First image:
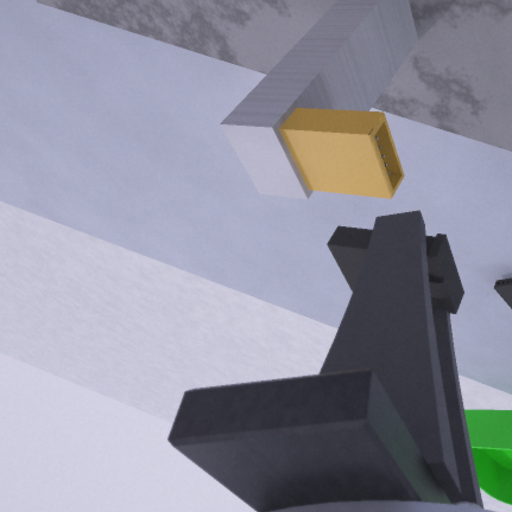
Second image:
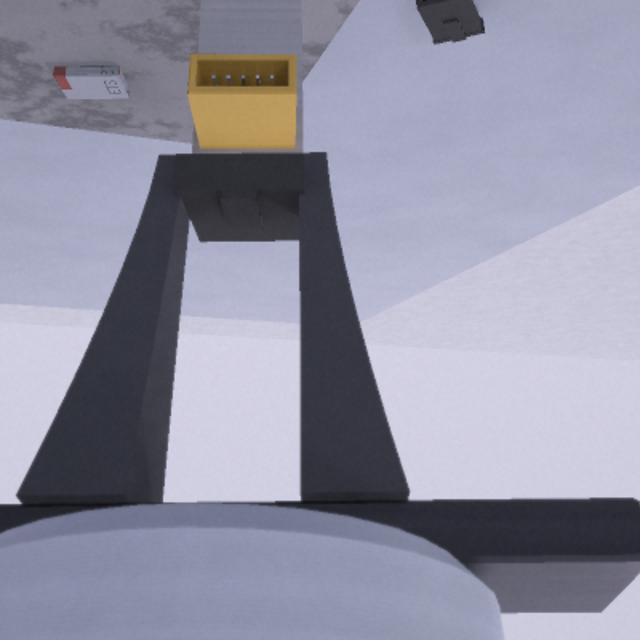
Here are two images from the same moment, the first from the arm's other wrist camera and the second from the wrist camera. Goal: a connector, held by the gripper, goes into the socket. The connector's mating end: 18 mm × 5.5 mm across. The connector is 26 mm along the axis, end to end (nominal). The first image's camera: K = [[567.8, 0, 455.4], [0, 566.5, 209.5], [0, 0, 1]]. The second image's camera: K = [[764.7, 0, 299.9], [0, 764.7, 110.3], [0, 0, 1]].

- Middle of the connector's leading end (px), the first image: [345, 261]
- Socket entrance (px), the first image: [388, 156]
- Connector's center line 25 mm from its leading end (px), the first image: [446, 275]
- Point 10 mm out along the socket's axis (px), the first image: [423, 159]
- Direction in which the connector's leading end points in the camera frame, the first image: [-0.93, -0.08, 0.36]
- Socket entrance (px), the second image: [242, 72]
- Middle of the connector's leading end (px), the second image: [250, 227]
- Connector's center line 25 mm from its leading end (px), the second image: [239, 174]
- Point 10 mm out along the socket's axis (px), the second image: [240, 46]
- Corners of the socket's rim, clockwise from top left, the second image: [197, 59], [288, 59], [288, 86], [195, 86]
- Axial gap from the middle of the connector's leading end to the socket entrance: 2.9 mm
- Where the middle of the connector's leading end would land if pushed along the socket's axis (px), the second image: [251, 232]
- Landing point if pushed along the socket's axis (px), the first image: [334, 259]
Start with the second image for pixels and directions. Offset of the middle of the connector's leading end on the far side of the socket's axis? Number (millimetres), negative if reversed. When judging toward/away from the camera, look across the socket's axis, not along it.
-33.8
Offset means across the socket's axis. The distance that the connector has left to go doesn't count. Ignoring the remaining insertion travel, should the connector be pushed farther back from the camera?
Yes.
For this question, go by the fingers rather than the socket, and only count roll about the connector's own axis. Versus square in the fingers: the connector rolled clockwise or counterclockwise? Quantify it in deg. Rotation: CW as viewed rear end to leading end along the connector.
0°
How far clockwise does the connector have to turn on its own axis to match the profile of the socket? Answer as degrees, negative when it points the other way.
0
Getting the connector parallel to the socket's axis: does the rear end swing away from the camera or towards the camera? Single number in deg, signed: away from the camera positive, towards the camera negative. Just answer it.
0
